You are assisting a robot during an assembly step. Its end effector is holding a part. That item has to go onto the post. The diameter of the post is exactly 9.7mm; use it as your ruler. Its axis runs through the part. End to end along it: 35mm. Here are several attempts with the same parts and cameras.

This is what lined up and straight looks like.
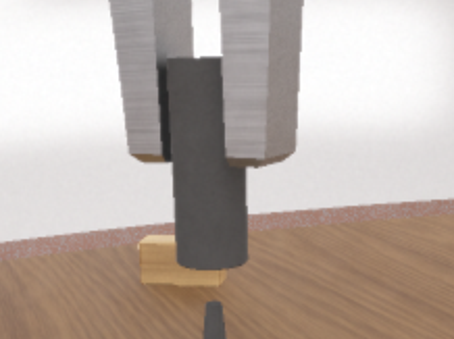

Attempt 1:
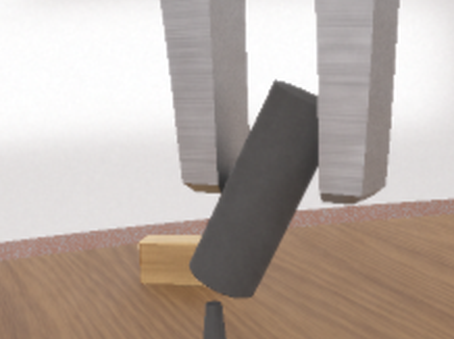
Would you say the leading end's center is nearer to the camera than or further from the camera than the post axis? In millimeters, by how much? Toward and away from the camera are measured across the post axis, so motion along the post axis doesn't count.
0.7 mm nearer
